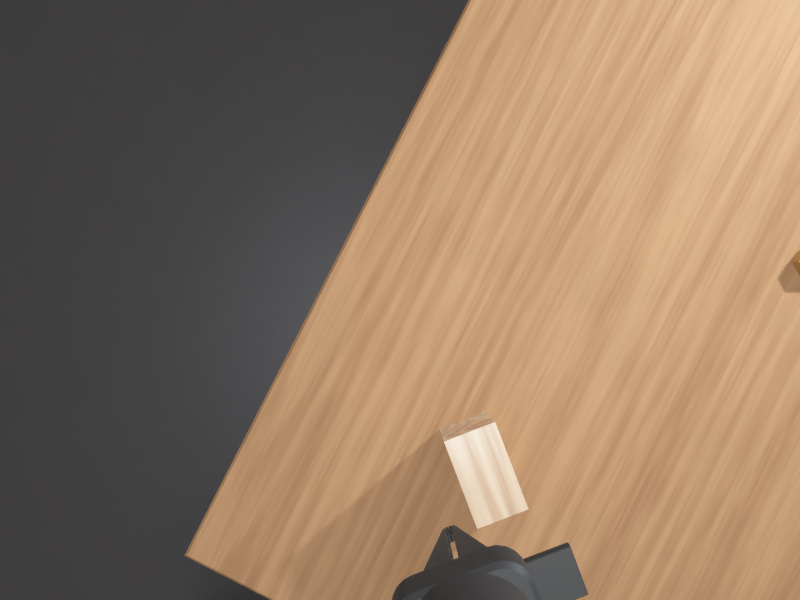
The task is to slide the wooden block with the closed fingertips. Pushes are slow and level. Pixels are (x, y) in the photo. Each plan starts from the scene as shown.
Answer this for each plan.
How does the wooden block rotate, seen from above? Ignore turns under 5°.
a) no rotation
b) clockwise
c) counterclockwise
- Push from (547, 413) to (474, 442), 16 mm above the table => c
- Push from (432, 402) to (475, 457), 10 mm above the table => a
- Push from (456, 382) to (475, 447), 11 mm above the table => a
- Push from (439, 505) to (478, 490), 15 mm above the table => c
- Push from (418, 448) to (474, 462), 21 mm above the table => b
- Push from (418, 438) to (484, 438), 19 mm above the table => b
